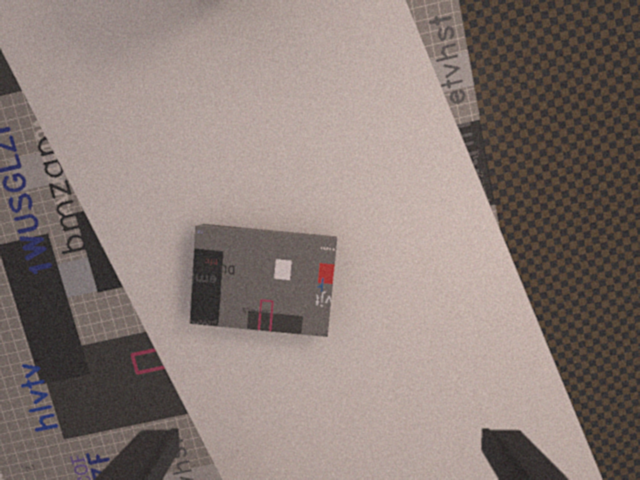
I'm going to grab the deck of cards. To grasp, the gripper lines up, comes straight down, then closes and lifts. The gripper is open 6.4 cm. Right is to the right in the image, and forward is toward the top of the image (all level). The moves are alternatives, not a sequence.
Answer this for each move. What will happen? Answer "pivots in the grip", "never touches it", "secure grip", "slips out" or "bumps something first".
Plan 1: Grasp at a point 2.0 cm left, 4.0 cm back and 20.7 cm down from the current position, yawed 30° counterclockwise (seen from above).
bumps something first
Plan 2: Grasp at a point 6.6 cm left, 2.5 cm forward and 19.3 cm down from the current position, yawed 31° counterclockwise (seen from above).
slips out
